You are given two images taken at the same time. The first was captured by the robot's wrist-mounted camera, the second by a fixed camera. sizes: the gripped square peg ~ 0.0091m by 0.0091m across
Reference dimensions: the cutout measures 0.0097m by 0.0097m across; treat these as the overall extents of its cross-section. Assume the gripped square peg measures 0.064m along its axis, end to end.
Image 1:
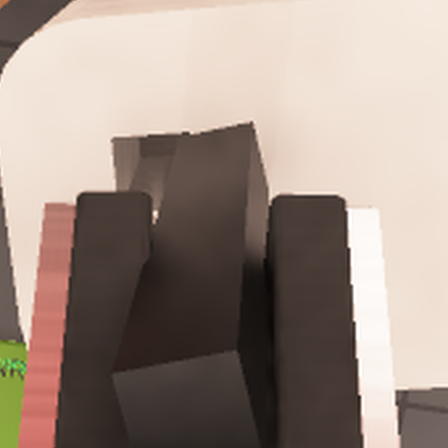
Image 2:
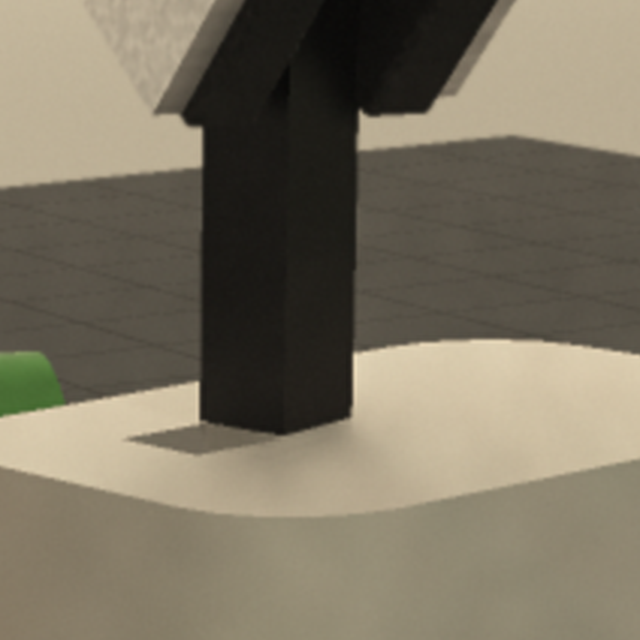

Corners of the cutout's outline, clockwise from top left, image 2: (120, 439), (206, 422), (285, 438), (197, 455)
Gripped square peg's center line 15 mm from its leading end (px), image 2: (278, 248)
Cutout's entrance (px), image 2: (202, 438)
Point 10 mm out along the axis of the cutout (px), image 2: (202, 323)

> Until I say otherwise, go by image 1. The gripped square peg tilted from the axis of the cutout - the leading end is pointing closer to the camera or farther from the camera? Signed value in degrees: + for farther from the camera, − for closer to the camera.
-1
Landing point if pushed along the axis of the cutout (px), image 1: (224, 163)
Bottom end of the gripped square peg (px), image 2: (275, 419)
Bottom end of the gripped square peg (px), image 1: (224, 164)

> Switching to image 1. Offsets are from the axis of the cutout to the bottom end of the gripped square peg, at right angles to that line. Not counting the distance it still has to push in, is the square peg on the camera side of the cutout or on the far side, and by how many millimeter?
On the camera side, 3 mm.

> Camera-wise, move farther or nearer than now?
Farther

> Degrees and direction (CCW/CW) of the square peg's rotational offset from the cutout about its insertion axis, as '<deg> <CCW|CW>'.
8 CCW

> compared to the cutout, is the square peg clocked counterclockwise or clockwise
counterclockwise
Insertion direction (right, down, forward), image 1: [0.06, -0.23, 0.97]
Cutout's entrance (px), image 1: (154, 173)
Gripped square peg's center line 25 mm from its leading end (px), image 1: (215, 233)
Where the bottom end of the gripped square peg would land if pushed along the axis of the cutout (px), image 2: (275, 423)

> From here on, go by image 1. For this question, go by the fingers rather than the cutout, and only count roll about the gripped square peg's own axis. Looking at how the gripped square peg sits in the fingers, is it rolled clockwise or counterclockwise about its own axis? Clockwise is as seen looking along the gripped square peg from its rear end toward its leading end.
Counterclockwise

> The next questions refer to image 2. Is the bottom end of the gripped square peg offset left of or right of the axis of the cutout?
Right

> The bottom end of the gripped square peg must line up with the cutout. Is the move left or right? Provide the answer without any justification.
Left
